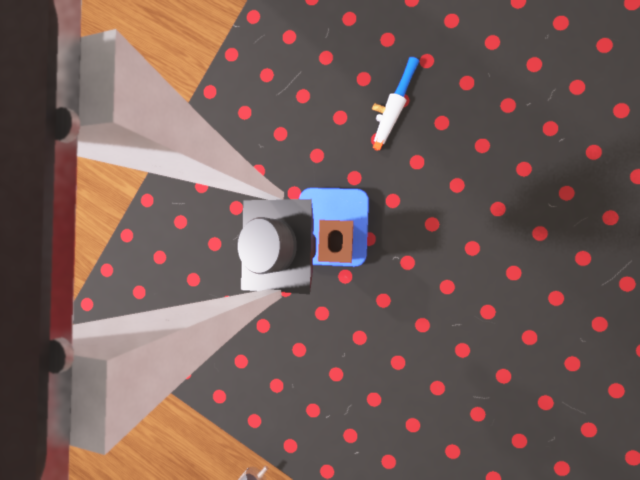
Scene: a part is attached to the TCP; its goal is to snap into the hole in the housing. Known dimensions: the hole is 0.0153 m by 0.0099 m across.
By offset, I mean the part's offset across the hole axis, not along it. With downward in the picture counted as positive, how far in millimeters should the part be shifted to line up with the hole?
-2.6 mm

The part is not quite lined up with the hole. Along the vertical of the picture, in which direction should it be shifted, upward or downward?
Upward

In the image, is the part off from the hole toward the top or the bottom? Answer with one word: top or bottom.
bottom

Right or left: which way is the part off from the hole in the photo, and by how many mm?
Left, 11.4 mm

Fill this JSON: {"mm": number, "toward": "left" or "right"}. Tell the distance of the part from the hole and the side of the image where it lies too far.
{"mm": 11.4, "toward": "left"}

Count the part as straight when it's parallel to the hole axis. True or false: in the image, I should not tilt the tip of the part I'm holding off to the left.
False

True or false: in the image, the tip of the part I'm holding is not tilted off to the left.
True
